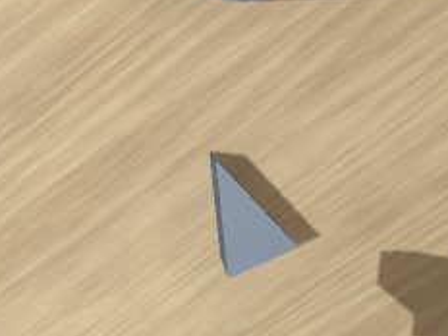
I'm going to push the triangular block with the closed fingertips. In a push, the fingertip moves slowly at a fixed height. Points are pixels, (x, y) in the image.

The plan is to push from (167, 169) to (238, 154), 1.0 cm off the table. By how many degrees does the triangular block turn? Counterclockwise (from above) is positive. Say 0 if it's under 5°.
-47
